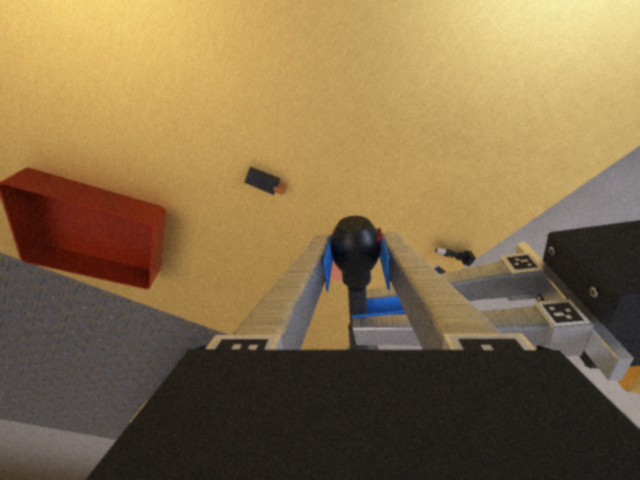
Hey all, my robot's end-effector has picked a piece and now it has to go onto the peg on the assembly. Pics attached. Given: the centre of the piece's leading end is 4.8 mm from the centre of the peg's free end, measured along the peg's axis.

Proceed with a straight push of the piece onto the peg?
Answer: Yes. It's lined up and straight, so slide it straight on.
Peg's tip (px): [356, 285]
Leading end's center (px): [356, 279]
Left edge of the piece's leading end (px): [342, 279]
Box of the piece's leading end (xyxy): [342, 269, 371, 288]
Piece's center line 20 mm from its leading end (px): [355, 250]
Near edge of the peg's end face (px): [357, 291]
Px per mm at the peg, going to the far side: 1.2
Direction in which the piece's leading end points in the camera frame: [0.10, 0.84, 0.54]
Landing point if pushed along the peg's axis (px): [356, 285]
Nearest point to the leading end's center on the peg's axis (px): [356, 279]
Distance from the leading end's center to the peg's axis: 0.0 mm
